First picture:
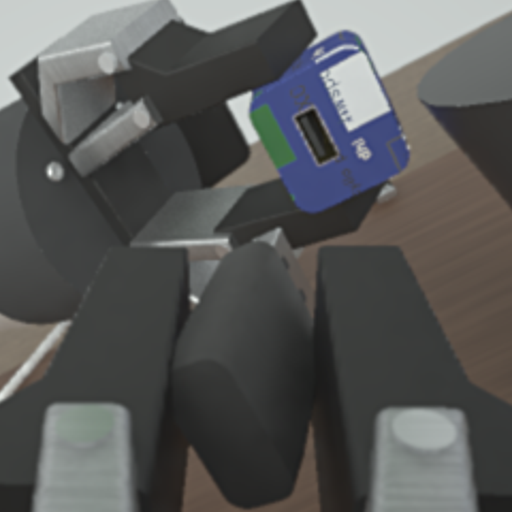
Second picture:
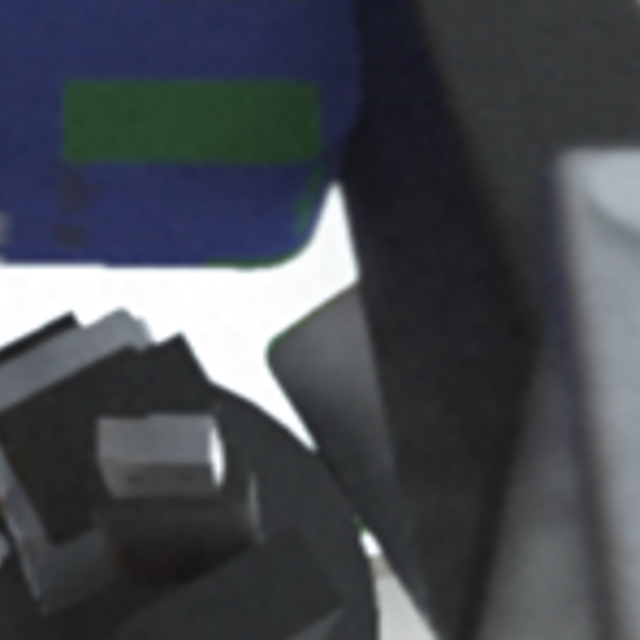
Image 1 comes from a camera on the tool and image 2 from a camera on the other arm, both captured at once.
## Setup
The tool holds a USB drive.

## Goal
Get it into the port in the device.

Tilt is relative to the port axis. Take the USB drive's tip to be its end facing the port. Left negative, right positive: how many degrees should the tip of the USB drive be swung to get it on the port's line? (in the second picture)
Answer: 8.1°

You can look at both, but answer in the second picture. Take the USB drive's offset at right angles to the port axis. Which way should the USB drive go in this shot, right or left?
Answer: It should go left.

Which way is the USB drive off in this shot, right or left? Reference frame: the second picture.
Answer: It's off to the right.

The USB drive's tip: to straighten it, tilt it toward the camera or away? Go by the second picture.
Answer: Toward, by 2.7°.

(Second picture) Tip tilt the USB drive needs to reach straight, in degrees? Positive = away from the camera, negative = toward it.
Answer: -2.7°

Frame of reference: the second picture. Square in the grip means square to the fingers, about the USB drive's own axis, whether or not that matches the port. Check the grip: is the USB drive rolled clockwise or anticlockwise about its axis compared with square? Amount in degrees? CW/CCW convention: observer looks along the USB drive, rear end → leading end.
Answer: 28.4 deg anticlockwise

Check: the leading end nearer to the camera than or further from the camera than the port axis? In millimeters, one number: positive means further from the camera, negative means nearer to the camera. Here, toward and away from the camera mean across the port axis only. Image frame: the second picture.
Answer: -2.7
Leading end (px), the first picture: [285, 269]
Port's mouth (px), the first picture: [316, 136]
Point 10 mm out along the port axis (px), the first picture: [317, 152]
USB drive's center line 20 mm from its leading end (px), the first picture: [263, 332]
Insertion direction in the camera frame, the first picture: [0.12, -0.55, 0.82]
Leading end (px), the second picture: [155, 438]
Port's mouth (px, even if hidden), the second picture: [106, 114]
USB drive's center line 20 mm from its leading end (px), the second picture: [172, 498]
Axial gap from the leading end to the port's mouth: 67.5 mm
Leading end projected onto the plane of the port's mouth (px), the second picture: [193, 159]
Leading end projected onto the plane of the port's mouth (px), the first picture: [291, 120]
